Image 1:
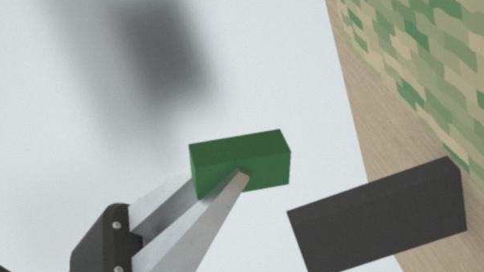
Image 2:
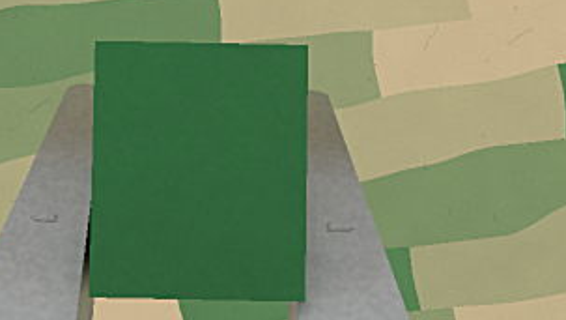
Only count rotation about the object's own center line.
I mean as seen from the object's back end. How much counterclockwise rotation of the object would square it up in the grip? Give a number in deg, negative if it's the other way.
2

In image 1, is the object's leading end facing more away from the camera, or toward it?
Toward
